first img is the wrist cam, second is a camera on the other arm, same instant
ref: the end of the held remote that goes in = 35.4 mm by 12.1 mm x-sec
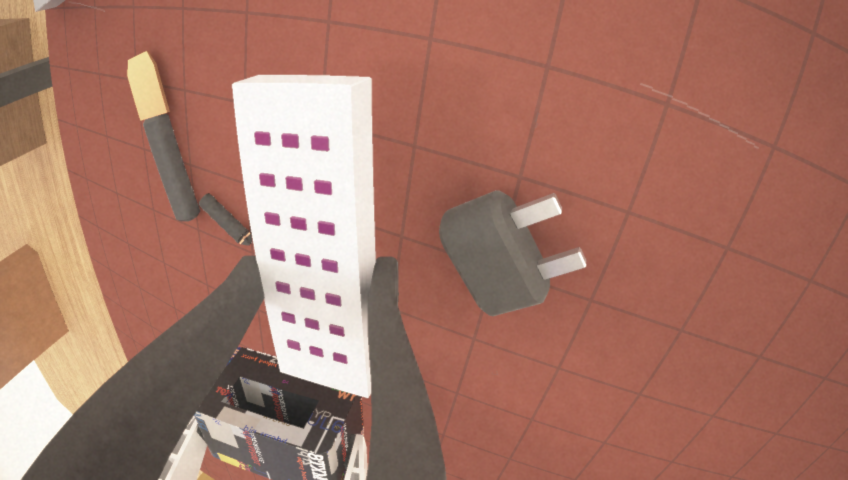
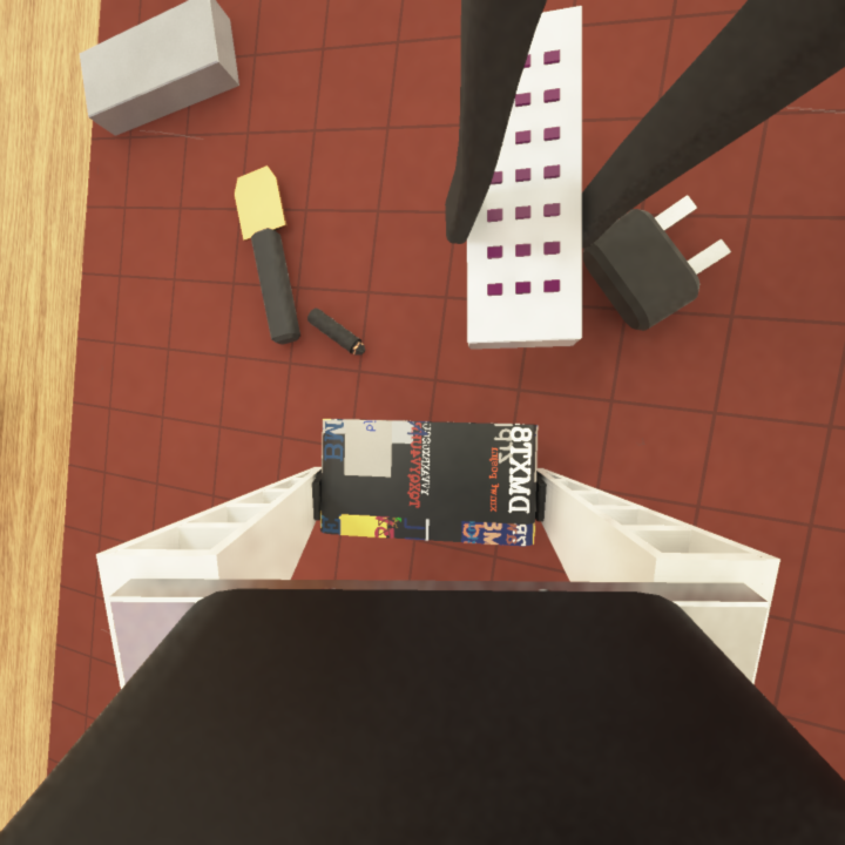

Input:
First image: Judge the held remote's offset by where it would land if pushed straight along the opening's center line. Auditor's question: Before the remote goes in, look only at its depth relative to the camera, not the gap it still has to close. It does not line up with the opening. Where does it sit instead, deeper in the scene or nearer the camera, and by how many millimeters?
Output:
Nearer the camera, 15.5 mm
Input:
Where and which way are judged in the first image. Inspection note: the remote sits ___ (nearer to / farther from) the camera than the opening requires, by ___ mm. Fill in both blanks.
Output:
Nearer to, 15.5 mm
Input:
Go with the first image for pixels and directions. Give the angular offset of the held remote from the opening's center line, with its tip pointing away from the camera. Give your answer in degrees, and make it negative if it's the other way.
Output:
-0.8
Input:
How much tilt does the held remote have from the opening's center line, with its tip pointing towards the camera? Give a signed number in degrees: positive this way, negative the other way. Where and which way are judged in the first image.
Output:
0.8
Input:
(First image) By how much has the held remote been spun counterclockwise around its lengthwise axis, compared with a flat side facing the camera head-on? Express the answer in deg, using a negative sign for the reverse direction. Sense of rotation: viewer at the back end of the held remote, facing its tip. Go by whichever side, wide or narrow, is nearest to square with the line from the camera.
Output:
-32.0
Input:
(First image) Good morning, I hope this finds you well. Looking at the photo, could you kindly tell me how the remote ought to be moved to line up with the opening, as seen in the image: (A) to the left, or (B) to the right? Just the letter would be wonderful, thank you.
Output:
A
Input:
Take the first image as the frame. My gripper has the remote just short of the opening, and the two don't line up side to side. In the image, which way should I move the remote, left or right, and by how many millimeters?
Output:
Left, 25.7 mm
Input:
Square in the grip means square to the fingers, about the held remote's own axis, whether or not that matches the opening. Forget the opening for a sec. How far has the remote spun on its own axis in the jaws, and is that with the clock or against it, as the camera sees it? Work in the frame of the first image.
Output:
17.4 degrees with the clock
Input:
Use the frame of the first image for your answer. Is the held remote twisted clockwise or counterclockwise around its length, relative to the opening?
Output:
Clockwise
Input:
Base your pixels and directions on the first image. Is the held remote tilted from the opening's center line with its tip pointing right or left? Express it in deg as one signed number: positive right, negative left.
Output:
1.4
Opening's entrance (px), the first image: (269, 401)
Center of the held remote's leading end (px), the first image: (329, 374)
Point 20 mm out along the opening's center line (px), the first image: (261, 368)
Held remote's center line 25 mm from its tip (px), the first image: (322, 322)
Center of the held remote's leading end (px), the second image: (521, 344)
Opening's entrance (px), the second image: (430, 421)
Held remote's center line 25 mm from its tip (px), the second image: (521, 269)
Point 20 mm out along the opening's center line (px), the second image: (431, 363)
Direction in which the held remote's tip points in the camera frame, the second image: [0.00, 1.00, 0.01]
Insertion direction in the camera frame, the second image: [-0.03, 1.00, 0.01]
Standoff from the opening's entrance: 26.7 mm
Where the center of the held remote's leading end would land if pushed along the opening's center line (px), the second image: (519, 424)
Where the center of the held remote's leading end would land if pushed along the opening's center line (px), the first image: (335, 419)
